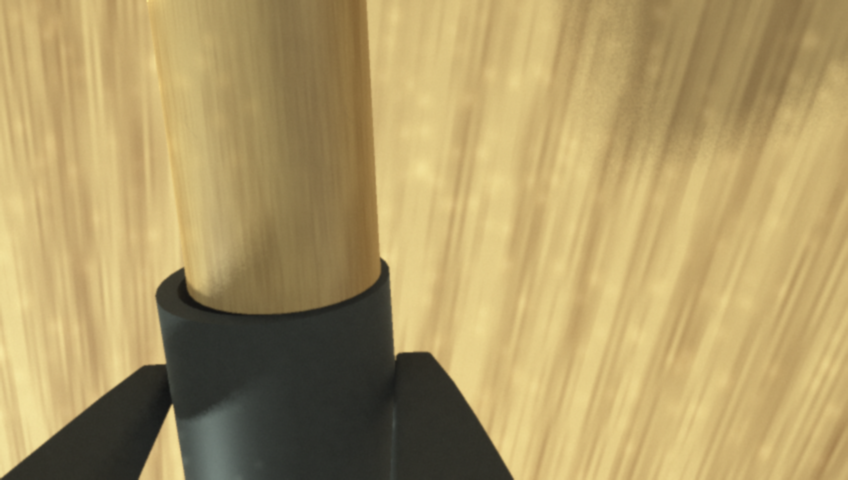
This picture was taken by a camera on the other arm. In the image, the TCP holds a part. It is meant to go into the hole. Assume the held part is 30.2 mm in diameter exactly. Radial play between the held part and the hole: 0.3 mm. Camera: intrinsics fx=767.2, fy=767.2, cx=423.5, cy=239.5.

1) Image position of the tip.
[285, 274]

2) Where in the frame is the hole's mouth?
[275, 277]

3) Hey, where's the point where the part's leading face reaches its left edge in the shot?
[187, 284]

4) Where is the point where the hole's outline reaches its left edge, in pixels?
[177, 288]

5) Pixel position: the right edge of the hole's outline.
[368, 267]

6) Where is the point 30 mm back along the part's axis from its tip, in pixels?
[267, 83]

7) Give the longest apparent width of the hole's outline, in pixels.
194 px

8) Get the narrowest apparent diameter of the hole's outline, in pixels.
64 px

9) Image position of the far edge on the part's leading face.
[282, 244]

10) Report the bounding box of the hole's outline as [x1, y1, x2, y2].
[177, 247, 369, 315]

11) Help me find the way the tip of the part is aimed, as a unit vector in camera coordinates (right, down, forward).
[0.03, 0.95, 0.32]

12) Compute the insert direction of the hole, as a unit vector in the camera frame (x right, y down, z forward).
[0.04, 0.95, 0.31]

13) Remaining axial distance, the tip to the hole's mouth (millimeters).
1 mm

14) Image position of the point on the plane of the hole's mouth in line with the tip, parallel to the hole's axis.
[286, 281]

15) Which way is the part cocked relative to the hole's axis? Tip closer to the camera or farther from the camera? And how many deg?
Farther, 1.3°

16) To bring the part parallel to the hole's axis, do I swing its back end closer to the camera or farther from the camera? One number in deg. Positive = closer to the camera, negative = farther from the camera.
-1.3

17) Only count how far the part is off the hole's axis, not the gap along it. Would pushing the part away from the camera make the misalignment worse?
No

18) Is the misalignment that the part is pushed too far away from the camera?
No

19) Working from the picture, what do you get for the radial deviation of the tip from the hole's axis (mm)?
3 mm
